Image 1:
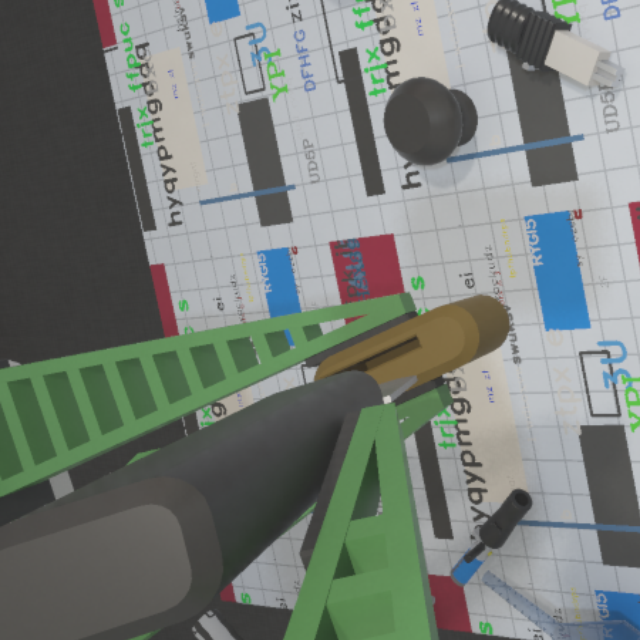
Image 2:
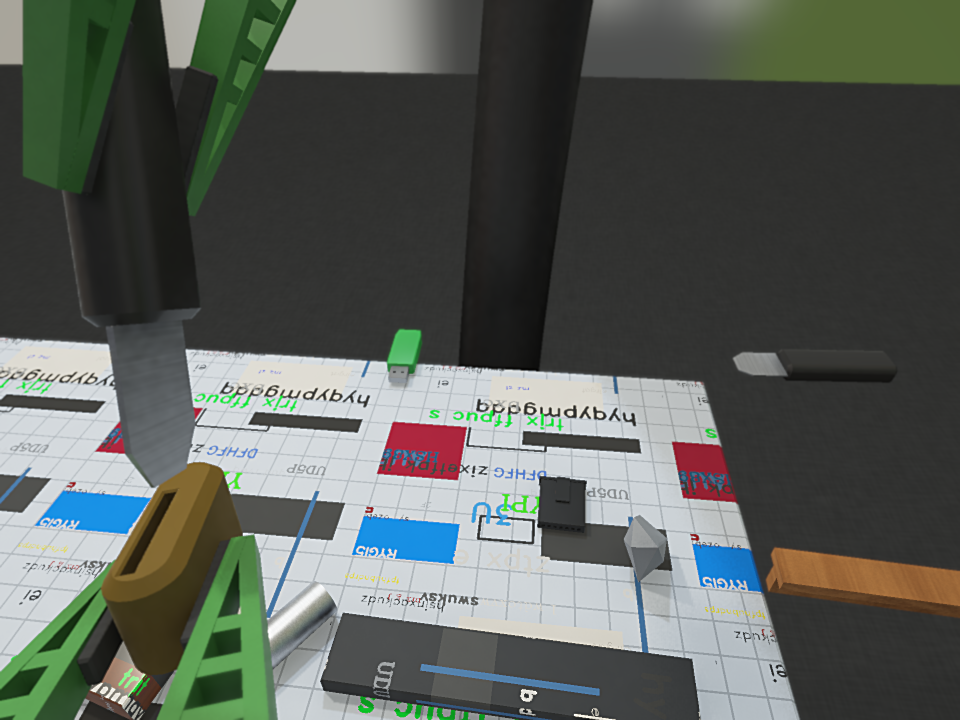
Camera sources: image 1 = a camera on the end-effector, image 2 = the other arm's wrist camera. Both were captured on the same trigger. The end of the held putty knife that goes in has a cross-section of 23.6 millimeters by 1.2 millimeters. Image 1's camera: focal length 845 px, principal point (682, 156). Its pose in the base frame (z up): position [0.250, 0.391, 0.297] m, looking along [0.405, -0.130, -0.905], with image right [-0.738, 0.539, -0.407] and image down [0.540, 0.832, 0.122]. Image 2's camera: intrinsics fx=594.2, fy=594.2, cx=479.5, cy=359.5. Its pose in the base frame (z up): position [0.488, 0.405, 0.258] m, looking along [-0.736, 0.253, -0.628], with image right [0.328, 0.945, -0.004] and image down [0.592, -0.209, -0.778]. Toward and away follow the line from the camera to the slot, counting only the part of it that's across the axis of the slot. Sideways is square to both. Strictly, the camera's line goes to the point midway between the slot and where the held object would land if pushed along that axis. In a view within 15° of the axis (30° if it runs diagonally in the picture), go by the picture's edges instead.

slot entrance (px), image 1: (370, 363)
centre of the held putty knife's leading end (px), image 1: (369, 388)
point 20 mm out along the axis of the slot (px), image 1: (315, 383)
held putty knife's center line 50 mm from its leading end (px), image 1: (281, 447)
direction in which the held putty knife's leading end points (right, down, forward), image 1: [-0.10, 0.09, 0.99]
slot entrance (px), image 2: (150, 527)
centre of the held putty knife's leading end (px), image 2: (169, 477)
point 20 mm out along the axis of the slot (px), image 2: (115, 438)
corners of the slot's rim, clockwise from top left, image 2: (163, 491), (176, 489), (133, 571), (117, 574)
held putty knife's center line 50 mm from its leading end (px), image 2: (132, 214)
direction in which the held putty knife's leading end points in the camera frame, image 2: [0.08, 0.99, 0.12]
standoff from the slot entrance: 8 mm
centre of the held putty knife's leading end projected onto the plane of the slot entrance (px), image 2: (182, 513)
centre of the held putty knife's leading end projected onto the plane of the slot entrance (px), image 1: (390, 379)

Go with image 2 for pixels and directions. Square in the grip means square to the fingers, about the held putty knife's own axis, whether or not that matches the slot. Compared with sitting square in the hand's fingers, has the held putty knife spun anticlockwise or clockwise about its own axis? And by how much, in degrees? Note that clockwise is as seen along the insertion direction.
anticlockwise, 6°

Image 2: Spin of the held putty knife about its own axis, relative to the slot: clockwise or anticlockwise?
clockwise

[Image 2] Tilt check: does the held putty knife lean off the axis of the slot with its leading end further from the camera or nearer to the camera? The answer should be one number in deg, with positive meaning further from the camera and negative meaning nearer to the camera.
-13

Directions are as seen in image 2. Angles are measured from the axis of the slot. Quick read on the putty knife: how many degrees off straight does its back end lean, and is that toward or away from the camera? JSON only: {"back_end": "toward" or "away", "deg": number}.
{"back_end": "away", "deg": 13}

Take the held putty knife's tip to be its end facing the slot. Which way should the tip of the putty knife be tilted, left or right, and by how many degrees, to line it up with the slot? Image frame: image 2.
Right, 10 degrees

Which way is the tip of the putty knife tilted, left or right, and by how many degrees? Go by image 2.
Left, 10 degrees

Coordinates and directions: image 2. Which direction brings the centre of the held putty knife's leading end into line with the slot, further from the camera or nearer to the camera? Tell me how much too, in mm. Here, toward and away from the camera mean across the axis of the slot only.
0 mm

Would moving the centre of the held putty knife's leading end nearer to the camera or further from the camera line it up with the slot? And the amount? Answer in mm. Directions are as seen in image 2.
0 mm

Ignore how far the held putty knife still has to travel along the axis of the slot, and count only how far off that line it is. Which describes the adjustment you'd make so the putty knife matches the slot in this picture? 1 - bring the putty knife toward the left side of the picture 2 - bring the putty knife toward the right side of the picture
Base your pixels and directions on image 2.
1

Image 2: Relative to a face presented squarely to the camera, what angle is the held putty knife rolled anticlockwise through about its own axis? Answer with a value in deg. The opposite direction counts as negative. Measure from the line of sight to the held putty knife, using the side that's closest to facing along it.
-29
